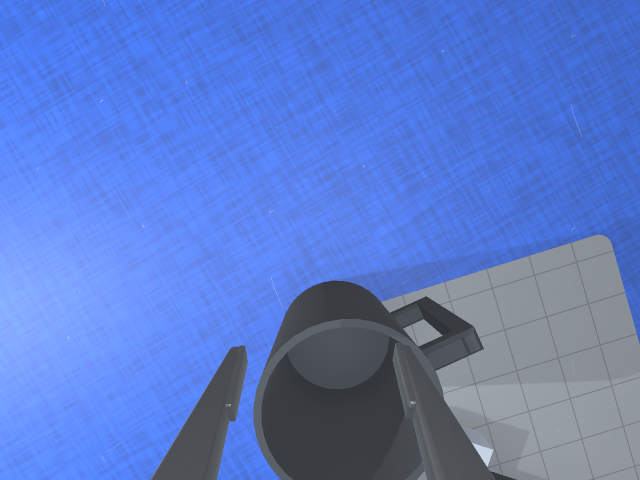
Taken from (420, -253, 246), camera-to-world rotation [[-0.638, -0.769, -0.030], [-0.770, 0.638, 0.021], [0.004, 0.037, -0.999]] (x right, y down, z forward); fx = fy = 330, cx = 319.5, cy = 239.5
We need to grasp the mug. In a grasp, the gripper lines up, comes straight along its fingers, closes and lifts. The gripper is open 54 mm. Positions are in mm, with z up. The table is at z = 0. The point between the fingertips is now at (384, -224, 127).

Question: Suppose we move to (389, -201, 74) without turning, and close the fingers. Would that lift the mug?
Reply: Yes.

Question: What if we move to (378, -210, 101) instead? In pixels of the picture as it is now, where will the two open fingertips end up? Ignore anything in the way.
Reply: (244, 362) and (365, 360)

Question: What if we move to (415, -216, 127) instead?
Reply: (176, 303) and (324, 301)

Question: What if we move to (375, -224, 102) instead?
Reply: (272, 348) and (394, 346)

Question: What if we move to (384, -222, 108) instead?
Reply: (253, 338) and (381, 337)
